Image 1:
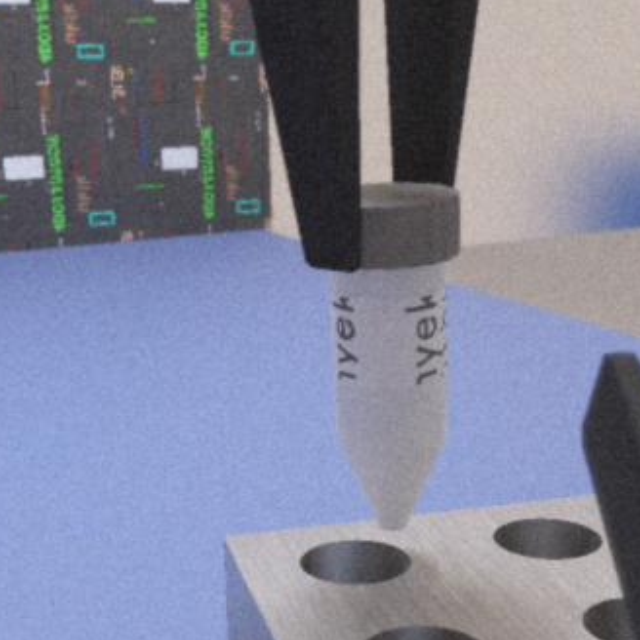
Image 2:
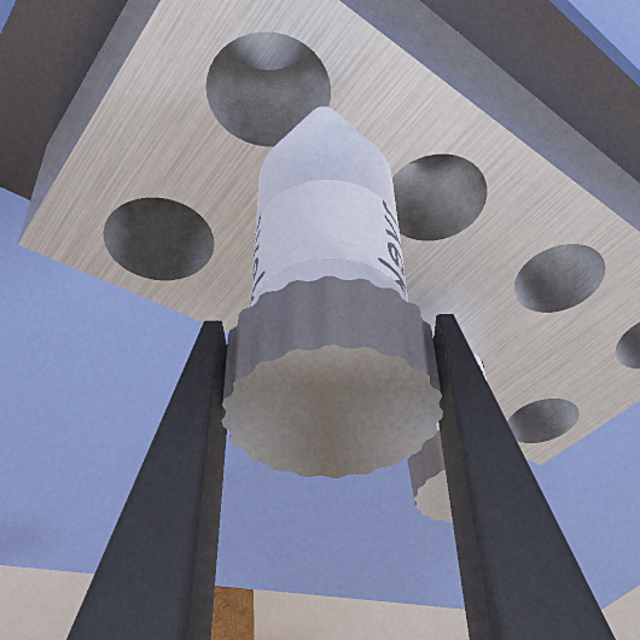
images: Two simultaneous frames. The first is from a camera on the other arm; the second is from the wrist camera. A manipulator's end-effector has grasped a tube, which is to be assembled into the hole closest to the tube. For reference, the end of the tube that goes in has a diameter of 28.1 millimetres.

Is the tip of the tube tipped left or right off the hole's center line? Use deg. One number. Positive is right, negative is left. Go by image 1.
1
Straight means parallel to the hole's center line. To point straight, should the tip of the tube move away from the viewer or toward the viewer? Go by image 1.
toward
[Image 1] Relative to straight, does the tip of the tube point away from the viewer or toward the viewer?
away
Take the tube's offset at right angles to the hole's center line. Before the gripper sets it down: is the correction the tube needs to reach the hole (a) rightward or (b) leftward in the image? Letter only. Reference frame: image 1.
b
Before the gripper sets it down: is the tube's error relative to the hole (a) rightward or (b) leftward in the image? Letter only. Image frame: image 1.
a
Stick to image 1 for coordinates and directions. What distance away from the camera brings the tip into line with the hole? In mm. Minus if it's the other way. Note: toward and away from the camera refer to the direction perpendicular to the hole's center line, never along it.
-7.9
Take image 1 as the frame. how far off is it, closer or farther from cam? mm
farther, 7.9 mm
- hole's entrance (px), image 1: [355, 561]
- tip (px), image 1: [393, 525]
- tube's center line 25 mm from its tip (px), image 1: [391, 436]
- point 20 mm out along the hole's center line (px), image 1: [354, 488]
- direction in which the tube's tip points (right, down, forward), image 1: [0.05, 0.94, 0.35]
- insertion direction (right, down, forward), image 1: [0.02, 0.95, 0.30]
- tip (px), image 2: [324, 120]
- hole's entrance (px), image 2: [269, 92]
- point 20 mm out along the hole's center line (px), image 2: [271, 140]
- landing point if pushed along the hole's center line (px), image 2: [322, 105]
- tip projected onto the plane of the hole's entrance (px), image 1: [393, 549]
